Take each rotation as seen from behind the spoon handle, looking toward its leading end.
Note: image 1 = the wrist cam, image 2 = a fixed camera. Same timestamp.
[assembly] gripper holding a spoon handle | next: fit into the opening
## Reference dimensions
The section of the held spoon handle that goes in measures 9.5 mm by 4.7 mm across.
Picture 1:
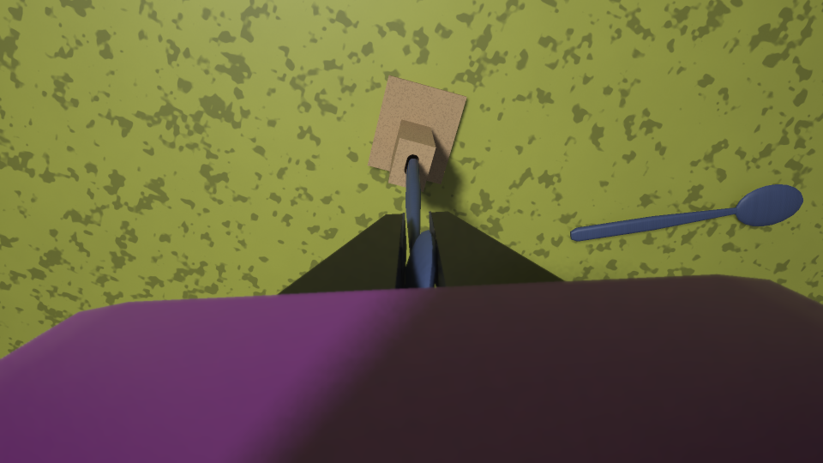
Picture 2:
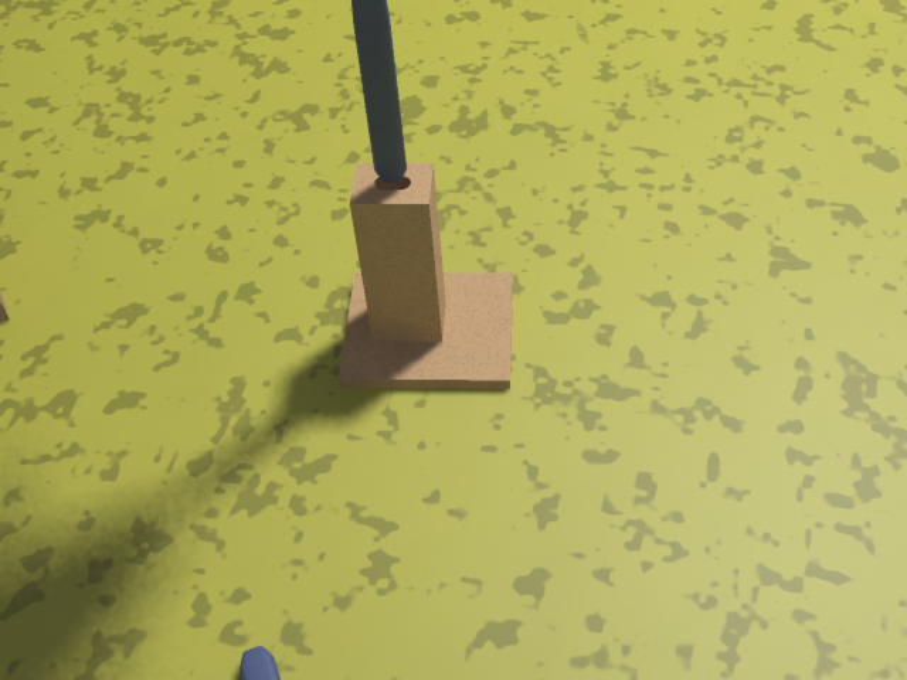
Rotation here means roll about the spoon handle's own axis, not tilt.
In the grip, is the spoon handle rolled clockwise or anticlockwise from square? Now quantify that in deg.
Clockwise, 18 degrees

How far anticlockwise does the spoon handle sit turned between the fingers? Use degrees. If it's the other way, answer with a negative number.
-18
